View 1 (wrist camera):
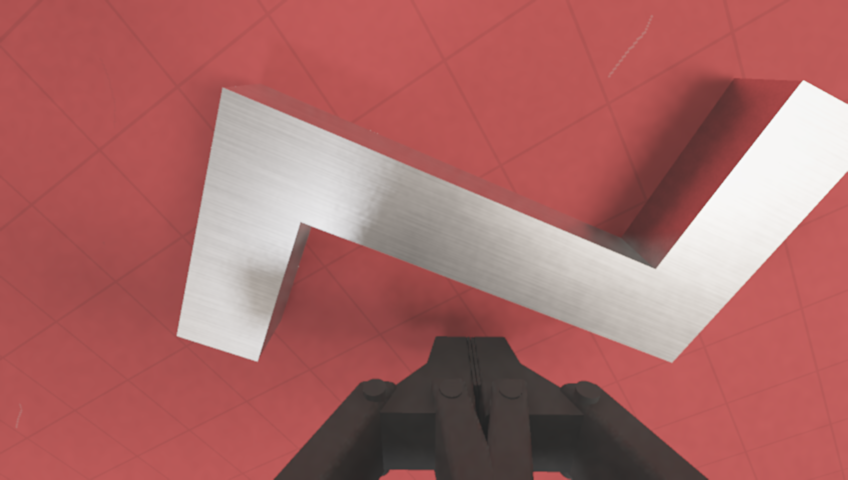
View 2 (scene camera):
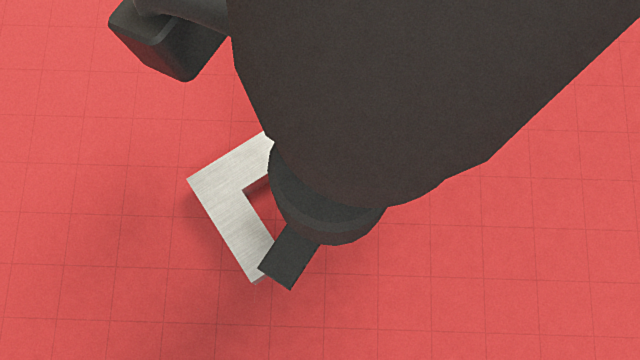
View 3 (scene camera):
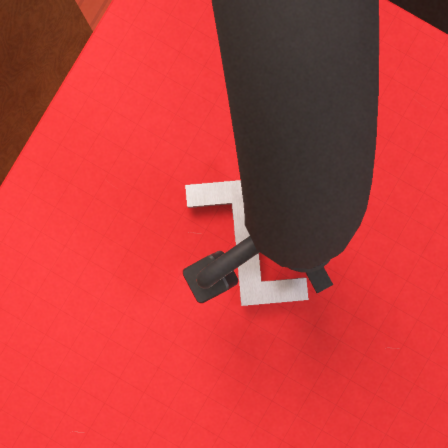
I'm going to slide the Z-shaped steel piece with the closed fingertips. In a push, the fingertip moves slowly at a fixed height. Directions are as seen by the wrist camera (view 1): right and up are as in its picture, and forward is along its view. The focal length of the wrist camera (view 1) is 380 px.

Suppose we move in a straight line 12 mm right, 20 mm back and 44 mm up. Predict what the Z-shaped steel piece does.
It slides, and turns counterclockwise by about 25° (seen from above).

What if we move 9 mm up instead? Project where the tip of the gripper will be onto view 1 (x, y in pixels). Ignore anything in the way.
(468, 328)

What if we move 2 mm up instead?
(468, 354)

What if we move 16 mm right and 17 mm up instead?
(531, 296)

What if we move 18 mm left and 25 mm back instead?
(389, 405)
